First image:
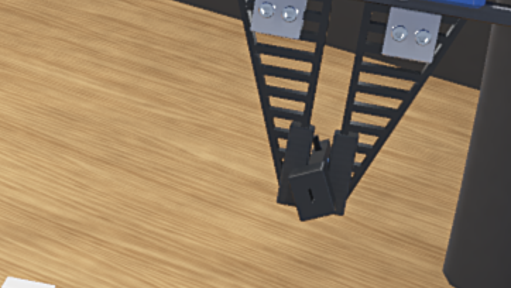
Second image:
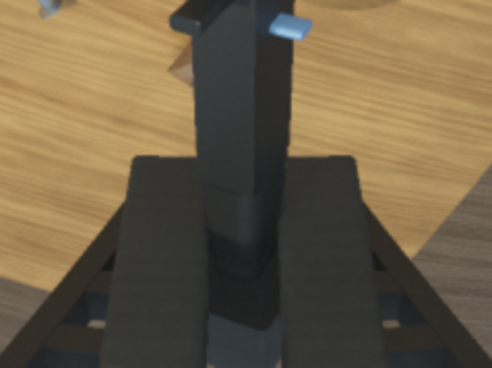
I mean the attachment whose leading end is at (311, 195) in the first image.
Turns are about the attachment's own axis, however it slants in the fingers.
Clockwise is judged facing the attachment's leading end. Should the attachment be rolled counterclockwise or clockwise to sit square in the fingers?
clockwise
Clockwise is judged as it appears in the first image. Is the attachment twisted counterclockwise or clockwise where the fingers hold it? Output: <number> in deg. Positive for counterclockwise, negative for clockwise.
+26
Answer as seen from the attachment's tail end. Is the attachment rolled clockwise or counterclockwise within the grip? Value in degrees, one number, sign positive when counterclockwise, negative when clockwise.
-26
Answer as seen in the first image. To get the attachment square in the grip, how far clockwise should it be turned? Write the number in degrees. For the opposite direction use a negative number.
+26
